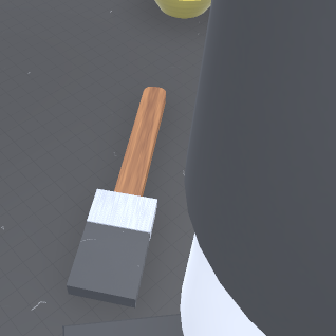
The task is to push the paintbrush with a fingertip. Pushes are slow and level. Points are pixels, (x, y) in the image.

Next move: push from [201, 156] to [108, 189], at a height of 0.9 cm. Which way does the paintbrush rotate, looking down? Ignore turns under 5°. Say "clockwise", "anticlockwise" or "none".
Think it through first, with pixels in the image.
In the image, it goes mostly left.
The center of mass is at [128, 195].
The push's line passes above the center of mass.
Pushing left, above the center of mass, turns it counterclockwise.
Answer: anticlockwise
